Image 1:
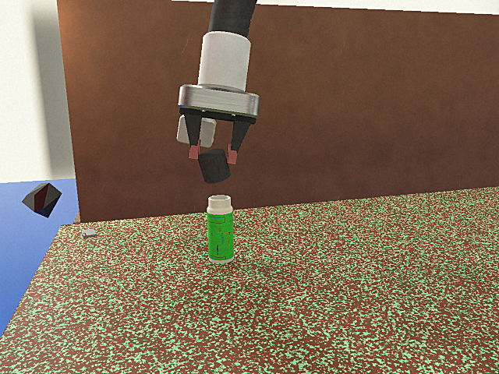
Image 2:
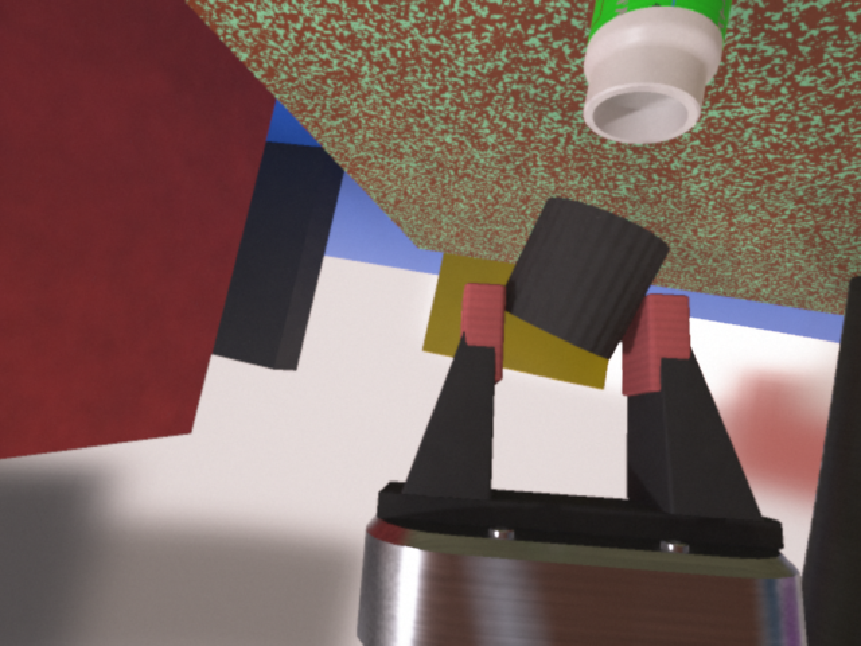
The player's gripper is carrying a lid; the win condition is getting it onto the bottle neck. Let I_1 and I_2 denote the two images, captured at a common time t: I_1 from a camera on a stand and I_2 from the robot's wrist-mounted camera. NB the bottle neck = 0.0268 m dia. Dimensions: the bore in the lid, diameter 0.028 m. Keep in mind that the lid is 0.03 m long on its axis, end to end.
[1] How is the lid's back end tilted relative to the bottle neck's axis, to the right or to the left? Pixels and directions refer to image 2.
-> left
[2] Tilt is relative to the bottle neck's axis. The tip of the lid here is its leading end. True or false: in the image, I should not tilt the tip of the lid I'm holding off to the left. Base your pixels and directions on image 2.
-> False
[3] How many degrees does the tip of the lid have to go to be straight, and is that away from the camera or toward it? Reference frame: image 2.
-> 8°, away from the camera
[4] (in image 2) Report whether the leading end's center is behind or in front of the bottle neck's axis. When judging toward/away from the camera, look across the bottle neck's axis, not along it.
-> behind
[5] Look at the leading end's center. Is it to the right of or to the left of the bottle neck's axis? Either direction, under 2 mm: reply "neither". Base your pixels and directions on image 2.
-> left
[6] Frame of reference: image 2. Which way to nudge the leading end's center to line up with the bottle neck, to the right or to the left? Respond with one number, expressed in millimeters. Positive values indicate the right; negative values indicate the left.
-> 2.8
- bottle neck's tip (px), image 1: (219, 197)
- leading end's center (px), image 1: (217, 177)
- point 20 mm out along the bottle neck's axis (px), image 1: (219, 181)
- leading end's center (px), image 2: (606, 225)
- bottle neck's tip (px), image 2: (638, 117)
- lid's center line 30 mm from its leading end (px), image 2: (552, 331)
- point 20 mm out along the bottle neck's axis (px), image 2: (623, 195)
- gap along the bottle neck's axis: 26.4 mm
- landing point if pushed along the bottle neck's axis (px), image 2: (625, 127)
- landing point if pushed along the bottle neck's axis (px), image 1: (218, 198)
